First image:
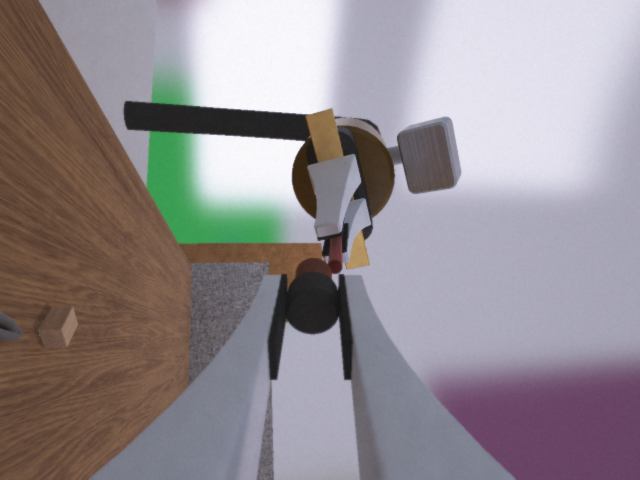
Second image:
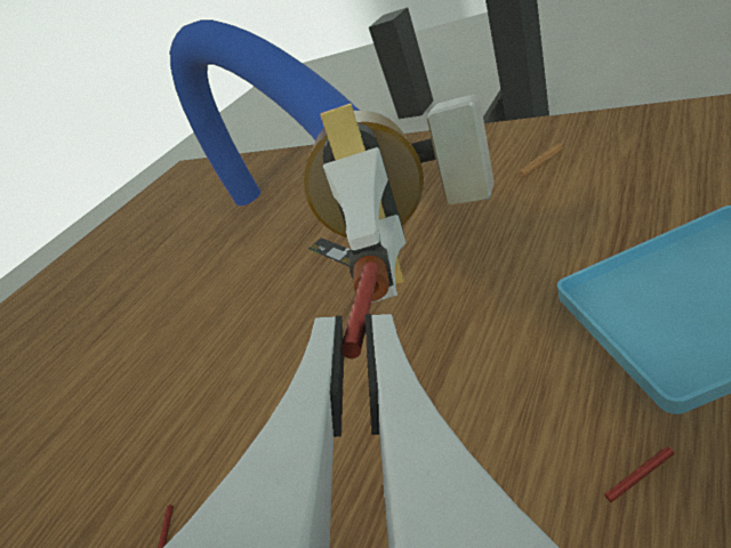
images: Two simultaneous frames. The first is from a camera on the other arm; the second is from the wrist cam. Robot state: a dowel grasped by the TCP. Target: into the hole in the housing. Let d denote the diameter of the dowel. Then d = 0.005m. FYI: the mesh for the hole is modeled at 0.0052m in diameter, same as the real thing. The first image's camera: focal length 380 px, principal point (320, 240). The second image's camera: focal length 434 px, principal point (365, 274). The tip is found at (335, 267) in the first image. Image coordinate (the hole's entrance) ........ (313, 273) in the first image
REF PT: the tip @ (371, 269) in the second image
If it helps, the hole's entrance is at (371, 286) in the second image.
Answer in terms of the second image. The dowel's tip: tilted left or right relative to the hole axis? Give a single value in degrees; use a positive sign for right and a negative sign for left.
9

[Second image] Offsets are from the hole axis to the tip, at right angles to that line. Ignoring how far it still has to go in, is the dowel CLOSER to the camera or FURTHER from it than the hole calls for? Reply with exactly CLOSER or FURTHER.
CLOSER

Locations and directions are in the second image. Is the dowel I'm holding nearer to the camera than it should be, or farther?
It's nearer than it should be.
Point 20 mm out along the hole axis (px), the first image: (314, 250)
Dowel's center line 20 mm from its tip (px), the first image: (335, 251)
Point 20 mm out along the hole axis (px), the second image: (374, 318)
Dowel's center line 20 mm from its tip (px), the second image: (363, 298)
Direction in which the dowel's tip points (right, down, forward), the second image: [0.12, -0.44, 0.89]
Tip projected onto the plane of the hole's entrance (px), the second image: (370, 267)
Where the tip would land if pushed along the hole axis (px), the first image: (335, 268)
